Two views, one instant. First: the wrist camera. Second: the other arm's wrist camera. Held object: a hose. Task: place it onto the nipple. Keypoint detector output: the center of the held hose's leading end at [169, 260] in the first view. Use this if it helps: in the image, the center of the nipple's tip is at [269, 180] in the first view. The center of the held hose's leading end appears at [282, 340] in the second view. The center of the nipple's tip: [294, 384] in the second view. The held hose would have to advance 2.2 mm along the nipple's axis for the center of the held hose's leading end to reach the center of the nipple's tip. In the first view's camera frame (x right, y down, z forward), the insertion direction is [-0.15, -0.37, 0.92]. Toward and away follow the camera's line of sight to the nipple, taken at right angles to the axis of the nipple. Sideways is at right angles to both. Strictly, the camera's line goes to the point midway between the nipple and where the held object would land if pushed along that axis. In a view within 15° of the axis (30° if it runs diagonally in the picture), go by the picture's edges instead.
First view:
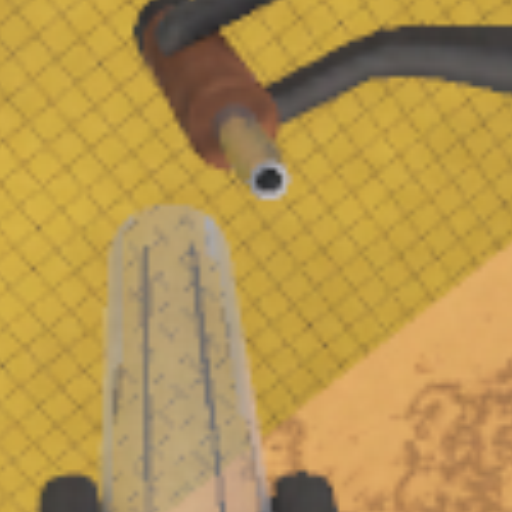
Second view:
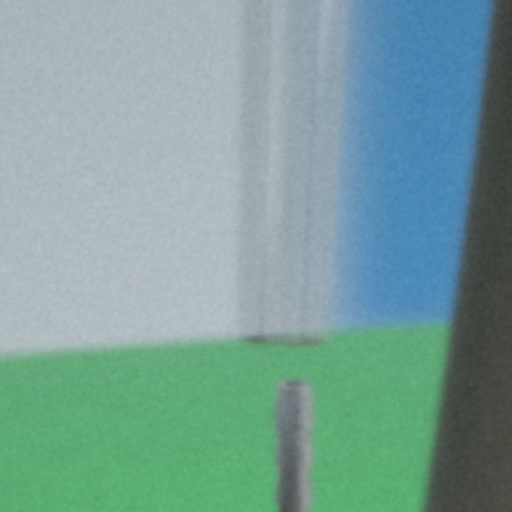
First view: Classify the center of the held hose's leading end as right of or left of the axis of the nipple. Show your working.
Leading end at [169, 260], nipple at [269, 180]
Gap along the axis ≈ 2.2 mm
Pushed straight on, it lands at [166, 251]
Its miss has a component of 124.1 px left
Scale that way ≈ 11.62 px/mm
Offset = 124.1 / 11.62 = 10.7 mm
So: Left

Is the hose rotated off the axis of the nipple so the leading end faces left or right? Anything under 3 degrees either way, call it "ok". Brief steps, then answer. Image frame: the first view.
Leading end at [169, 260]
30 mm back along its center line: [179, 419]
If it were straight, that would be at [228, 411]
The difference has a component of 46.8 px left
At about 14.79 px/mm, that's 46.8 / 14.79 = 3.2 mm
Its back end leans asin(3.2 / 30) = 6° that way, so its leading end points right
So: Right

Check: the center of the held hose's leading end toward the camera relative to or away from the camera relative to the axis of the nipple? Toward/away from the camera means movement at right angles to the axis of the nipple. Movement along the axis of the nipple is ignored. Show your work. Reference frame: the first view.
The first view: leading end at [169, 260], nipple at [269, 180]
The second view: leading end at [282, 340], nipple at [294, 384]
Let g be the gap along the axis, d the offset away from the first view's camera, and s the offset to the right in the first view
s ≈ -10.7 mm
In the first view it looks 1.0 mm out along the axis: 0.35 g + 0.93 d + 0.11 s = 1.0
In the second view it looks 4.9 mm out along the axis: 0.97 g - 0.26 s = 4.9
Solving: g = 2.2 mm, d = 1.5 mm
So: Away
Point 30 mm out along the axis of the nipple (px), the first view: [352, 310]
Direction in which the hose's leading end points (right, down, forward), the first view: [-0.04, -0.39, 0.92]
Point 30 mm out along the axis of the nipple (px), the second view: [296, 23]
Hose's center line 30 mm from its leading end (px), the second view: [292, 22]
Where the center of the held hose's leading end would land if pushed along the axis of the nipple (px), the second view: [282, 359]

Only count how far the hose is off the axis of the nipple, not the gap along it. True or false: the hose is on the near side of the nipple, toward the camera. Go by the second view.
False

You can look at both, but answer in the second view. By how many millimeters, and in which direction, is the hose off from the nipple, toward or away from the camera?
10.7 mm away from the camera

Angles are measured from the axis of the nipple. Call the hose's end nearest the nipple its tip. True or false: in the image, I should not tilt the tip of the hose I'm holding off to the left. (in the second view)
True

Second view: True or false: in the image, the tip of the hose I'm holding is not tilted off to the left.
False
